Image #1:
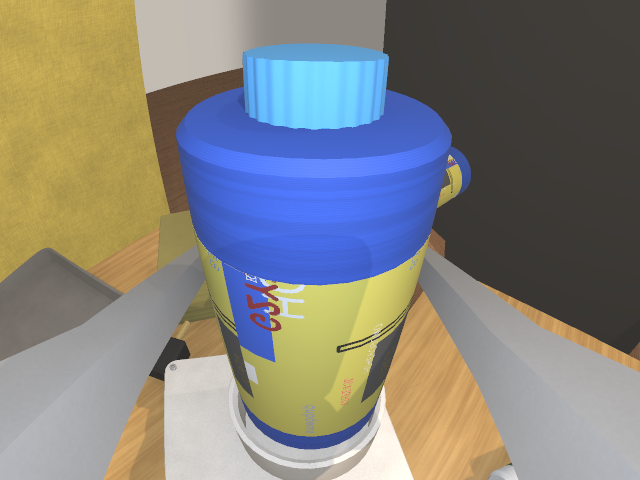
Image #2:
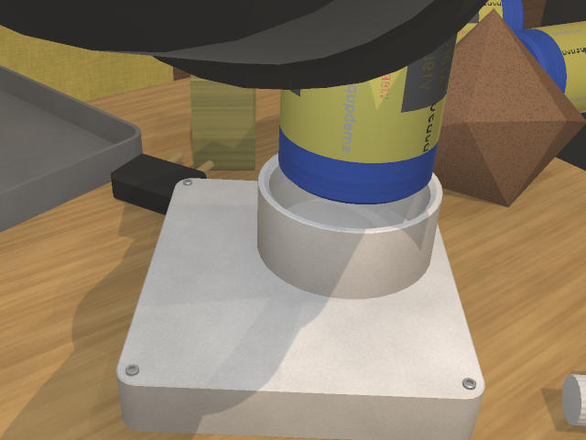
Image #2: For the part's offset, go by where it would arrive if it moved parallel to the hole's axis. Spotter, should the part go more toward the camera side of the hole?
No
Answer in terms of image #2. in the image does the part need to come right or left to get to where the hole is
left
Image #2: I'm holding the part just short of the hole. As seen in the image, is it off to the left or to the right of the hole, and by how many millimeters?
To the right, 1.3 mm
